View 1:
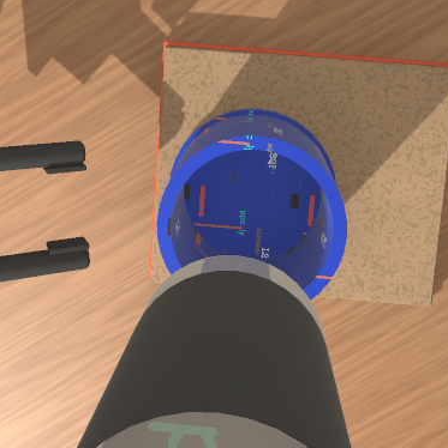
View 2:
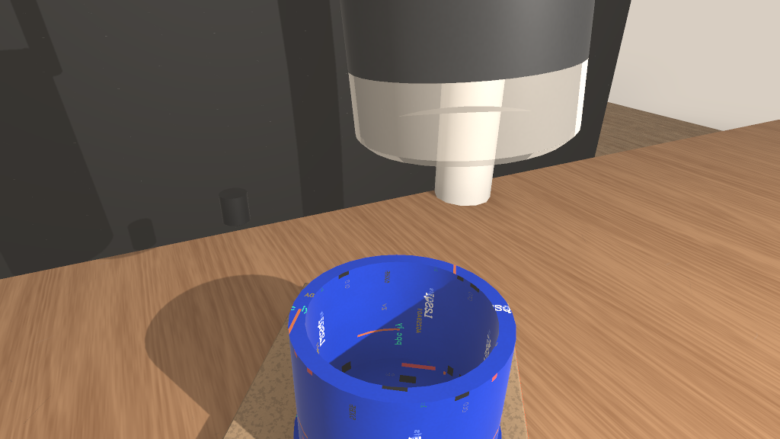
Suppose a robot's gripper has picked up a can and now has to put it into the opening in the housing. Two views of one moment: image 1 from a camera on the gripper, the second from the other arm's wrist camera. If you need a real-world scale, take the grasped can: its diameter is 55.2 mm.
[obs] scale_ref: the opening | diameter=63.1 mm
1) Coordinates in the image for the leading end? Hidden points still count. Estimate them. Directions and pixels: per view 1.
[230, 345]
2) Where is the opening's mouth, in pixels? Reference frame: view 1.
[251, 229]
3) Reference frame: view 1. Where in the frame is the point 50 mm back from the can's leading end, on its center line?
[220, 436]
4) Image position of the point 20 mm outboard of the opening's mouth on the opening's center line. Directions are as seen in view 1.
[251, 247]
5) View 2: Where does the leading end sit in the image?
[463, 131]
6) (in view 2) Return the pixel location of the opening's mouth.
[401, 313]
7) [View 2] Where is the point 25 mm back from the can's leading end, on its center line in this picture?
[463, 25]
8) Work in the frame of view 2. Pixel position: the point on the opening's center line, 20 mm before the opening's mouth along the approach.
[404, 261]
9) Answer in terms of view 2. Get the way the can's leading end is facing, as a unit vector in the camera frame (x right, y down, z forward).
[0.08, 0.89, 0.45]
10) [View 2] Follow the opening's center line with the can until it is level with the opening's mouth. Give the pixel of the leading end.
[445, 327]
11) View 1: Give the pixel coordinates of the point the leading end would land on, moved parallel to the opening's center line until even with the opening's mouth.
[236, 263]
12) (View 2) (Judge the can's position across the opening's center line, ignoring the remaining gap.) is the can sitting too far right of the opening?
yes
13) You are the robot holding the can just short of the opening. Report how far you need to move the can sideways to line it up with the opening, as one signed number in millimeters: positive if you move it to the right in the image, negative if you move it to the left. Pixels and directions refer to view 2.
-14 mm
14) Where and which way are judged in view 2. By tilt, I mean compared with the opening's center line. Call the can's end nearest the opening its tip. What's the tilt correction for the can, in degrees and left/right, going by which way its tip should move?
6° left
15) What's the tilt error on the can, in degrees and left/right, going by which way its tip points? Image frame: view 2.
6° right
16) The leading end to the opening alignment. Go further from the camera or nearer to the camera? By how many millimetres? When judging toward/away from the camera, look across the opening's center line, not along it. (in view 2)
Further, 5 mm
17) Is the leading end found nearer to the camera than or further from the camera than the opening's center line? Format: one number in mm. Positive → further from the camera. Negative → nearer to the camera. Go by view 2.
-5
